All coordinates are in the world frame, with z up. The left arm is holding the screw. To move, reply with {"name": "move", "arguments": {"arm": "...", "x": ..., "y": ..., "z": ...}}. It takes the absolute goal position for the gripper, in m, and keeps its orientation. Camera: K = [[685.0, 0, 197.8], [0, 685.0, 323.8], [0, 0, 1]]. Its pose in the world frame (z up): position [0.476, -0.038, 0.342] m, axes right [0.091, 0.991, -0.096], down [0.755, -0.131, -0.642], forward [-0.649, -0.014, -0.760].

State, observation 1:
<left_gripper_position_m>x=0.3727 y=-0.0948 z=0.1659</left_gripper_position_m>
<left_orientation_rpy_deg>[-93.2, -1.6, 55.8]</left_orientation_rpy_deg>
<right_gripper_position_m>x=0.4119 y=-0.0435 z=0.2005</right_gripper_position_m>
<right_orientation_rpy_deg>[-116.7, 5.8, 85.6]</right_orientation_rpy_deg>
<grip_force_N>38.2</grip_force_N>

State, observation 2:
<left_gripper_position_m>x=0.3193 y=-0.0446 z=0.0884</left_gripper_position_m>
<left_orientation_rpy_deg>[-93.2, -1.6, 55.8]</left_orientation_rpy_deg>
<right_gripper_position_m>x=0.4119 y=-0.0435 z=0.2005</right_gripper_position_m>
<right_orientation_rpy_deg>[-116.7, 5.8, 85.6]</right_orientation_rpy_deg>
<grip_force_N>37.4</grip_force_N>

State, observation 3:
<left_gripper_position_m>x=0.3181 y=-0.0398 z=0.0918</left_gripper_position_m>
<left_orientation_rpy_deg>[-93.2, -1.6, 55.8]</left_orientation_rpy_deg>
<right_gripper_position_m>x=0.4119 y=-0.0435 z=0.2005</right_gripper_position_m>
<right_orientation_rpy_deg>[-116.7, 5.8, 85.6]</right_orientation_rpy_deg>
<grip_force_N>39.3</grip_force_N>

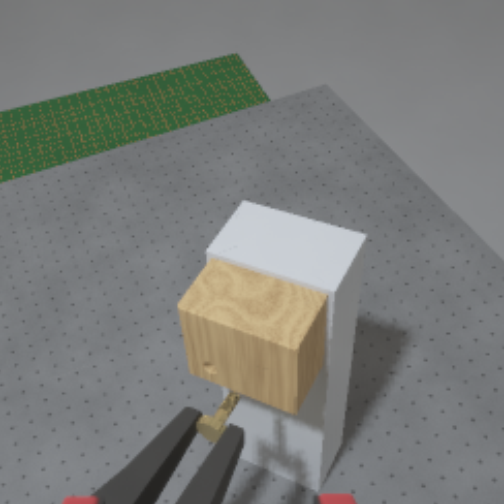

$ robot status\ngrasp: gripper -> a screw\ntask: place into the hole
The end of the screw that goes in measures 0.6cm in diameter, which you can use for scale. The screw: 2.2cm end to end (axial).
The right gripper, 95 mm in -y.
{"name": "move", "arguments": {"arm": "right", "x": 0.4119, "y": -0.1385, "z": 0.2005}}
